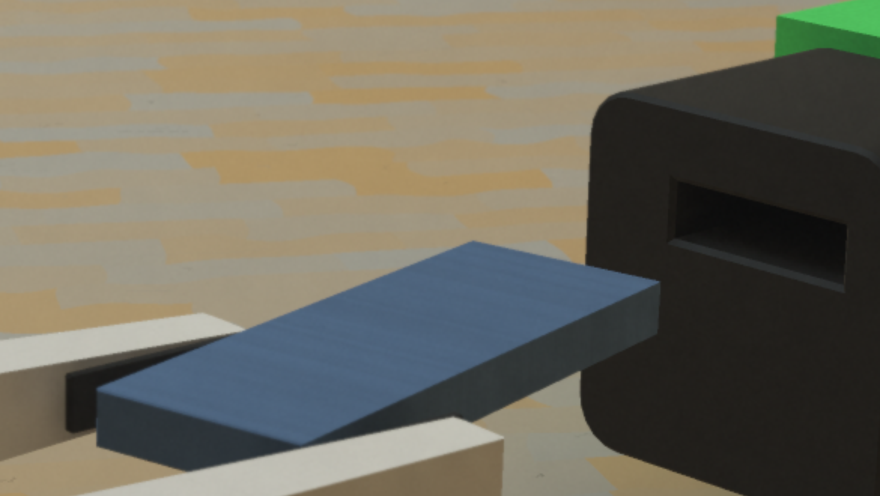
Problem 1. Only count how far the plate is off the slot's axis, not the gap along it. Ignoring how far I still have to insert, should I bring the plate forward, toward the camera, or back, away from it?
I should bring it forward.
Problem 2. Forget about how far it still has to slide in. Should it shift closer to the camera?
Yes
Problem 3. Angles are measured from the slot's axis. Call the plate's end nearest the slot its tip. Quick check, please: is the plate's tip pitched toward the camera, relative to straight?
No
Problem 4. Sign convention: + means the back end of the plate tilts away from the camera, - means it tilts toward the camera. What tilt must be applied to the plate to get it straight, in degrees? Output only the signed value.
+11
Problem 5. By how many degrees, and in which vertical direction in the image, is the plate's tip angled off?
4° up
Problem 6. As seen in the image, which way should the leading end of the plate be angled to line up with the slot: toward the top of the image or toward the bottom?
bottom
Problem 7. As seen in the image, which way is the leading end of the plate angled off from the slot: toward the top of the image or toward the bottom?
top
